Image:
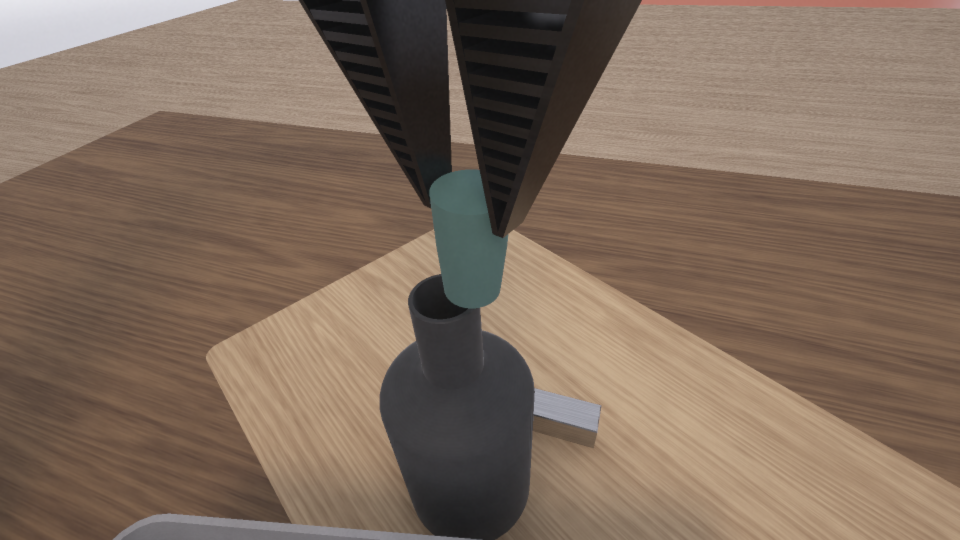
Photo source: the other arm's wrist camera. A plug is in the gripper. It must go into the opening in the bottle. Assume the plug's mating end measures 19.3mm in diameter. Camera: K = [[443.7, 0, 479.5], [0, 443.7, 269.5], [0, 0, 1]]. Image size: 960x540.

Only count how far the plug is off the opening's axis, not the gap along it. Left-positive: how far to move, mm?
9.1 mm
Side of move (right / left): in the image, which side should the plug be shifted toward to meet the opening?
Left
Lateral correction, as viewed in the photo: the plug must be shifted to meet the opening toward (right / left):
Left
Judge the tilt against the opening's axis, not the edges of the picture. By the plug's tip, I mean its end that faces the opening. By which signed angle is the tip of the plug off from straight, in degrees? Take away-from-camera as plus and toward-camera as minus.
+2°
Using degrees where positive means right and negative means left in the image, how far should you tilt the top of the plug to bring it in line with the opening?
-3°
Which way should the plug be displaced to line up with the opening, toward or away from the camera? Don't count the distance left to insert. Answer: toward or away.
away
